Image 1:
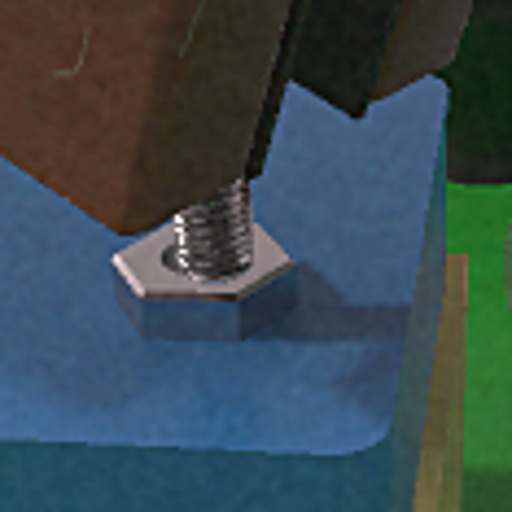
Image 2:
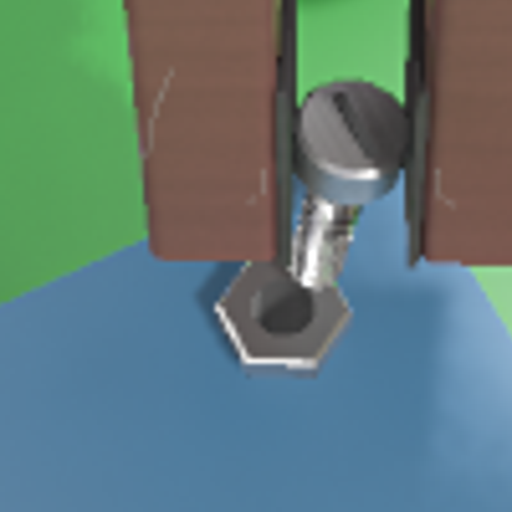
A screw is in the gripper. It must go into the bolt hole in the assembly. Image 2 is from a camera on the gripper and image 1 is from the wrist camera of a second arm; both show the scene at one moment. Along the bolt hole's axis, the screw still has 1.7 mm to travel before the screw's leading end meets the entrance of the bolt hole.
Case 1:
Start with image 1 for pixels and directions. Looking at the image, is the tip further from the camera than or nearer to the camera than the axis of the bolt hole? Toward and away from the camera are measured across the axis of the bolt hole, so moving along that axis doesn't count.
Nearer
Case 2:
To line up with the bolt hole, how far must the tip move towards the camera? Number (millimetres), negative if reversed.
-4.3
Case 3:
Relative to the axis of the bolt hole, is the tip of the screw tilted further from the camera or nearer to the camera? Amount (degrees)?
8° further
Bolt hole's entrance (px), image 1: (203, 255)
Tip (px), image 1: (216, 261)
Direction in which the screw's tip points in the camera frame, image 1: [0.06, 0.69, 0.72]
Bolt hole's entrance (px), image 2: (283, 307)
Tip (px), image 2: (315, 265)
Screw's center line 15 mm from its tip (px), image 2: (339, 180)
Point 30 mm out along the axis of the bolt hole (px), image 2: (277, 147)
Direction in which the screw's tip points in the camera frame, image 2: [-0.14, 0.45, 0.88]
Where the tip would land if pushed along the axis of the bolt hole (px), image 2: (315, 273)
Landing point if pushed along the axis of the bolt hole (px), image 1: (218, 285)
